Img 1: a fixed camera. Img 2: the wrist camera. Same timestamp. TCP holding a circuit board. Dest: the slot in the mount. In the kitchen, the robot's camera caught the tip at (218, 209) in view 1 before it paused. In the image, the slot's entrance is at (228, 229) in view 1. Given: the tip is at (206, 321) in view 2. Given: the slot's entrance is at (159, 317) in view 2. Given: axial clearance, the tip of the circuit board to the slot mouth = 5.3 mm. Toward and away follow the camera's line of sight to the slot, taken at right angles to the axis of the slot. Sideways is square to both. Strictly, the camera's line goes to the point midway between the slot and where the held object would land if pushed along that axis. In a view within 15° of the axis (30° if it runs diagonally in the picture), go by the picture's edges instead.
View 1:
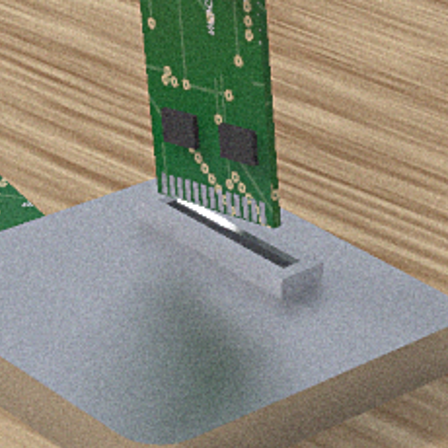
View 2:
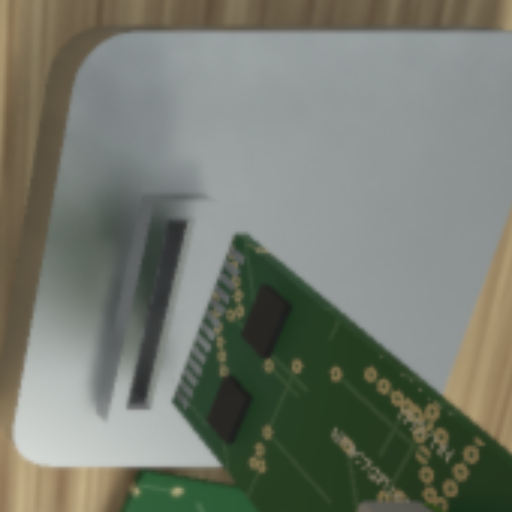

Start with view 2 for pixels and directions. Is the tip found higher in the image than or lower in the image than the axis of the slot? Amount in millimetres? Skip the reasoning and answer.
higher, 3.2 mm
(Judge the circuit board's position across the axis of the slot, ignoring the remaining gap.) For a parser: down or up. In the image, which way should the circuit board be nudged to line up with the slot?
down
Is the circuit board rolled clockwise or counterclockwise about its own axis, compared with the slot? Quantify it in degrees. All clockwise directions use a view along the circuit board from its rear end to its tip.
0 degrees
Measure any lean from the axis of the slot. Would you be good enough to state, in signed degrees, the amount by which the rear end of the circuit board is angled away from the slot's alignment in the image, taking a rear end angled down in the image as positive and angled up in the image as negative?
+8°
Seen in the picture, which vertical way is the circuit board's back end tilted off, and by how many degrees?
Down, 8°
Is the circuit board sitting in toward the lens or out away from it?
out
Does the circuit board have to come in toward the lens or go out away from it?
in
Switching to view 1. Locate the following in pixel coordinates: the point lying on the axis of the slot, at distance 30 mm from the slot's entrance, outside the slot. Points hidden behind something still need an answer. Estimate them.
(234, 56)
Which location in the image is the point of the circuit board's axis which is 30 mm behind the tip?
(202, 24)
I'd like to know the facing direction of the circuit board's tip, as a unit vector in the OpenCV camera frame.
[0.07, 0.89, 0.46]
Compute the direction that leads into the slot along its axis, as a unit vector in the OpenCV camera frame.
[-0.04, 0.82, 0.57]
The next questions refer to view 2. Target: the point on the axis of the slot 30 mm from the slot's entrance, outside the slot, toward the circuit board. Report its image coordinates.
(285, 409)
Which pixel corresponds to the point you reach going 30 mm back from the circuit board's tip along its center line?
(335, 456)
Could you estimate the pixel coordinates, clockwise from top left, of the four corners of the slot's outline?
(172, 222), (190, 222), (147, 405), (131, 405)
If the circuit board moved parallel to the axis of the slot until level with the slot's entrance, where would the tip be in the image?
(186, 308)
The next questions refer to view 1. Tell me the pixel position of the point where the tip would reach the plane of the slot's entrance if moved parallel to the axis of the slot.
(217, 239)
